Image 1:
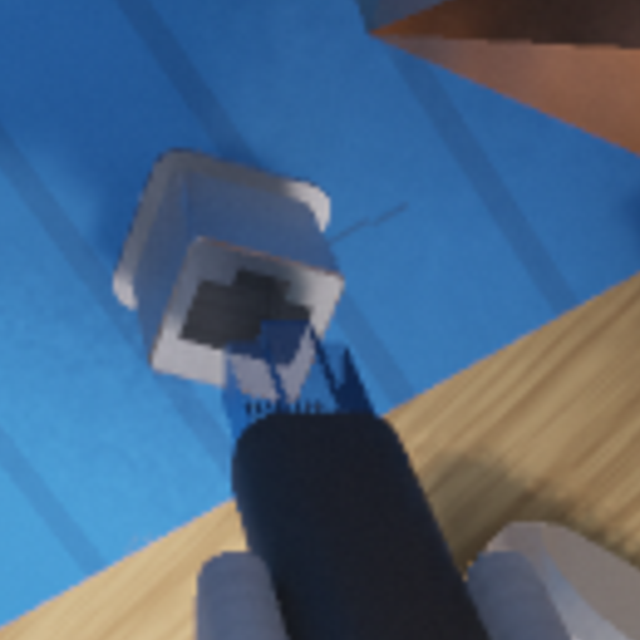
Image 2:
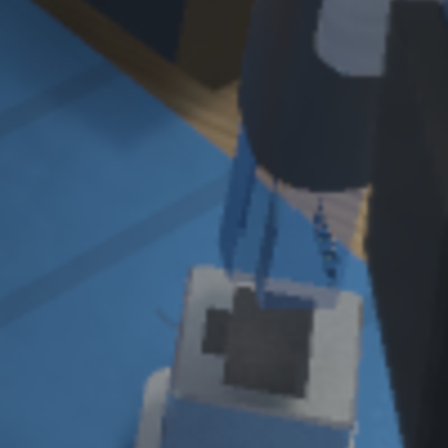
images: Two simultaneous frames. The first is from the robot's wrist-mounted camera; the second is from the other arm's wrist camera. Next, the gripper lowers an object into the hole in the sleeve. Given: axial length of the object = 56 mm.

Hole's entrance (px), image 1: (246, 323)
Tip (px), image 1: (282, 369)
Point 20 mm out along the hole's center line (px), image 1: (284, 441)
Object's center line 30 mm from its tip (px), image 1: (356, 578)
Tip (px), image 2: (284, 262)
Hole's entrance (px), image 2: (269, 341)
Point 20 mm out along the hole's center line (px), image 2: (306, 173)
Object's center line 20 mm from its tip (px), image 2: (322, 88)
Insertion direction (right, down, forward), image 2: [-0.09, 0.79, 0.60]
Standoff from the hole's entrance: 0.73 cm
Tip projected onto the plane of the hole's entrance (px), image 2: (271, 321)
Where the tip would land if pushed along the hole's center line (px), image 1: (268, 329)
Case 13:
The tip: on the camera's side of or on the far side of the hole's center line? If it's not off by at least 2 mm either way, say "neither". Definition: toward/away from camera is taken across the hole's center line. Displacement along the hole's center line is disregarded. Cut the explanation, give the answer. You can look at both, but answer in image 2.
Far side
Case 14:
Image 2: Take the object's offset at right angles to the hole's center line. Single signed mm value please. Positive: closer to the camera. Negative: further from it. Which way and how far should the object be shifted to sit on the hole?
2.4
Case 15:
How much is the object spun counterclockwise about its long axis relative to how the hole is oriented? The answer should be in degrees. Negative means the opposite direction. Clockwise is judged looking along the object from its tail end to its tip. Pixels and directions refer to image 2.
+16.3
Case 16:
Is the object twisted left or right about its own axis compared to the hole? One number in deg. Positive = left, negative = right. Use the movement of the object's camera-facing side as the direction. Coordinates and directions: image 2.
-16.3
